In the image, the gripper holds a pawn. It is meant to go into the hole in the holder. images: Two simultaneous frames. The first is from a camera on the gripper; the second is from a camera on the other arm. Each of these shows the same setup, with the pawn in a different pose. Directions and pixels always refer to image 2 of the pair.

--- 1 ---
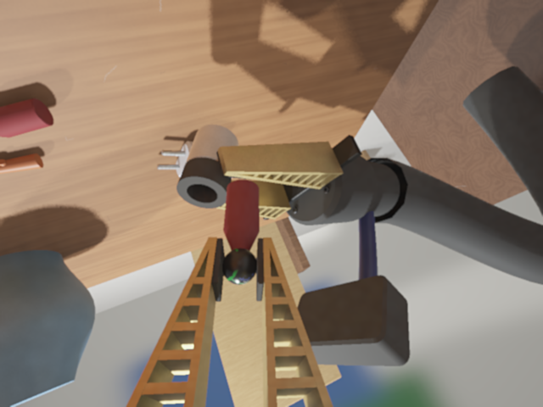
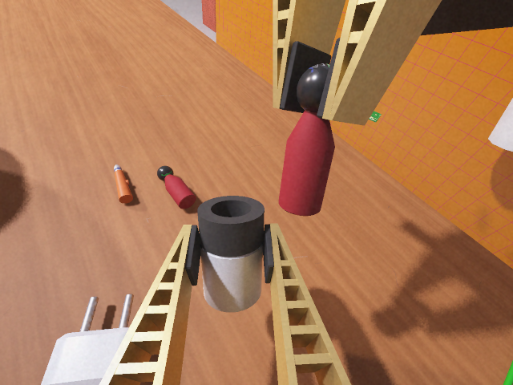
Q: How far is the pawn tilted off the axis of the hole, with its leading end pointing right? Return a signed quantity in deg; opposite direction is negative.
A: -3.7

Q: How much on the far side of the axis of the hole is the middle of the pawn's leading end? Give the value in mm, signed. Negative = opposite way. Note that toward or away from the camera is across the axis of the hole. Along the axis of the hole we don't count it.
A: -8.9

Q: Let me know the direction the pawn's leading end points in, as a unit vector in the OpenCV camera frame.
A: [-0.08, 0.90, 0.43]

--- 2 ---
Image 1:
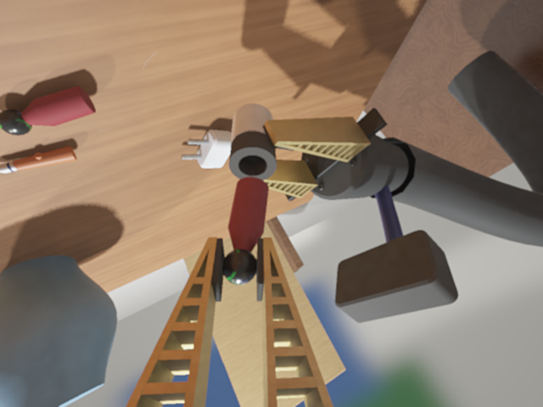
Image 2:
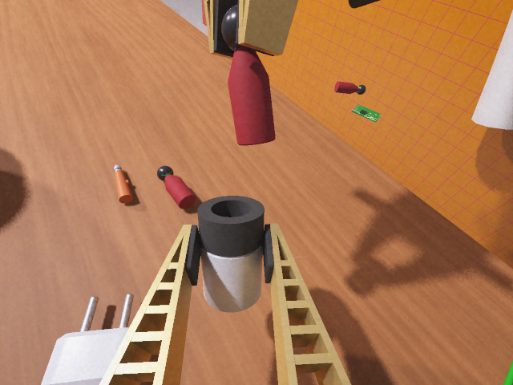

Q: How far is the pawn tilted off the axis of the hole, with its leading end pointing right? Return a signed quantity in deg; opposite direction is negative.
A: 8.8

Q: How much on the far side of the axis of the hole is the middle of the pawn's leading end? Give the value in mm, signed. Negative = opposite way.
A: 6.3

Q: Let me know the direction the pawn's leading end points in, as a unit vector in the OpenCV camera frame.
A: [0.14, 0.94, 0.32]

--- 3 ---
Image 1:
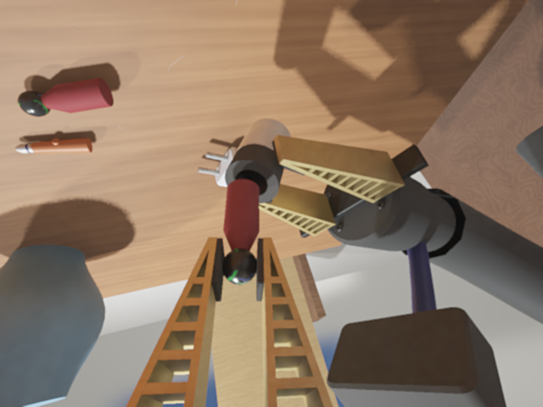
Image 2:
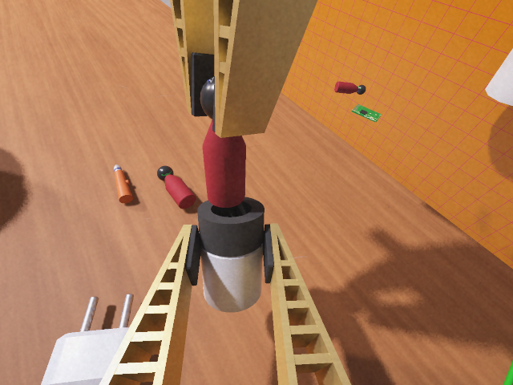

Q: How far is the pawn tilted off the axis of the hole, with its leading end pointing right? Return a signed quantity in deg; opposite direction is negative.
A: 0.3

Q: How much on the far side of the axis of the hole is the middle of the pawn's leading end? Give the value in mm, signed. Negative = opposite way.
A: 2.1

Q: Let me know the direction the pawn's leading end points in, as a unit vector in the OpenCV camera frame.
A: [-0.05, 0.79, 0.61]
